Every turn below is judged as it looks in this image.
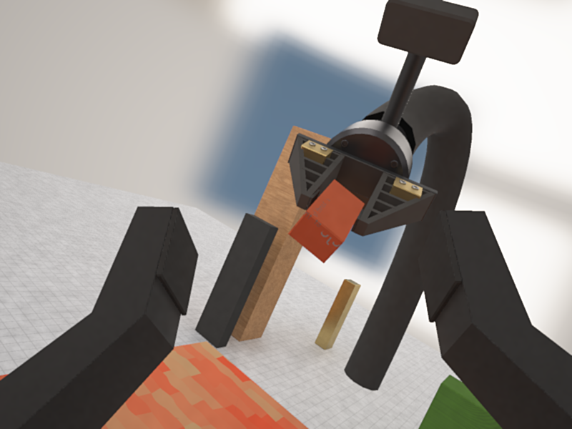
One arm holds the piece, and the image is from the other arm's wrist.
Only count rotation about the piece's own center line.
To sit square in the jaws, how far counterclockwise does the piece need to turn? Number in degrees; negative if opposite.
+16
